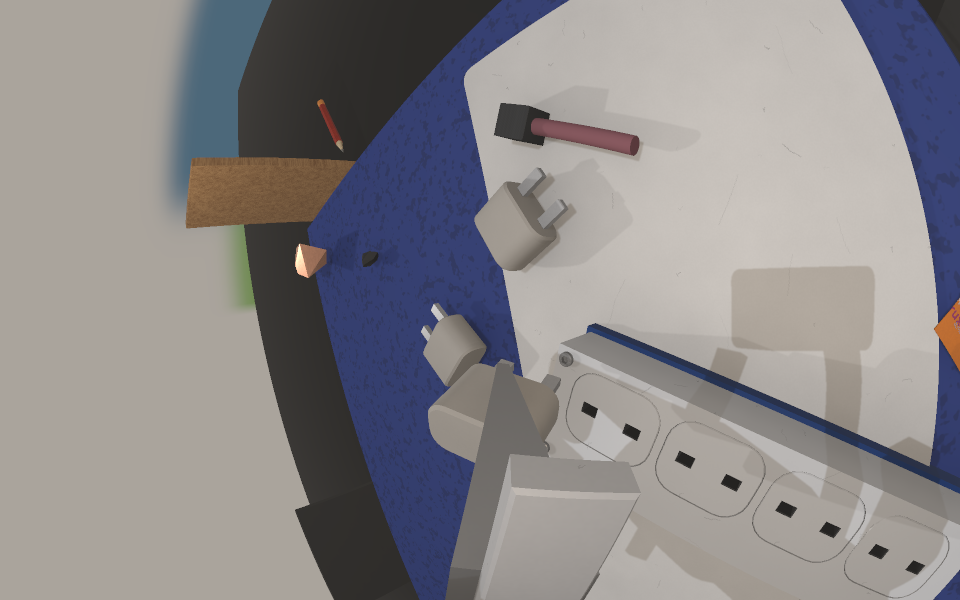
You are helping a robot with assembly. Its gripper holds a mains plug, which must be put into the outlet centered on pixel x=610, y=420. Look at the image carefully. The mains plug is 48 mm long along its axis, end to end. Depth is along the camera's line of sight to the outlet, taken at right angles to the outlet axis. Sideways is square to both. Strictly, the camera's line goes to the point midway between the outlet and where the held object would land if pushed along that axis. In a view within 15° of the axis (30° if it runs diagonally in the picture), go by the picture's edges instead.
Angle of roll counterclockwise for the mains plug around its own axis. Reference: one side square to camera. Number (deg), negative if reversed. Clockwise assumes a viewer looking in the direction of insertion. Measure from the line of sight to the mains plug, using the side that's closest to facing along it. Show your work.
Across its tip, its midline runs from (501, 361) to (561, 381)
Square to the camera, that would run from (505, 351) to (556, 390)
So it's rolled about 25° counterclockwise
So: +25

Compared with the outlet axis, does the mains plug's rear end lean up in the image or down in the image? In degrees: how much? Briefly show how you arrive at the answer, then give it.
Tip at (530, 371)
30 mm back along its center line: (497, 413)
If it were straight, that would be at (481, 390)
The difference has a component of 27.5 px down in the image
At about 2.6 px/mm, that's 27.5 / 2.6 = 10.6 mm
Its rear end leans asin(10.6 / 30) = 21° that way, so its tip points up in the image
So: Down, 21 deg

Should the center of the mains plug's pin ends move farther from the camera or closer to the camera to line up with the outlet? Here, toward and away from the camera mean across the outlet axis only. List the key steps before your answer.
Tip at (530, 371), outlet at (610, 420)
Gap along the axis ≈ 15.0 mm
Pushed straight in, it lands at (551, 363)
Its miss has a component of 23.9 px farther from the camera
Scale that way ≈ 1.79 px/mm
Offset = 23.9 / 1.79 = 13.4 mm
So: Closer
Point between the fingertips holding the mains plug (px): (493, 413)
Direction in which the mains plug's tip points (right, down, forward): [0.51, -0.41, 0.76]
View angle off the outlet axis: 36 deg
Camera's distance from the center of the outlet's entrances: 17.8 cm
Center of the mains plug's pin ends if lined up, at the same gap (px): (592, 434)
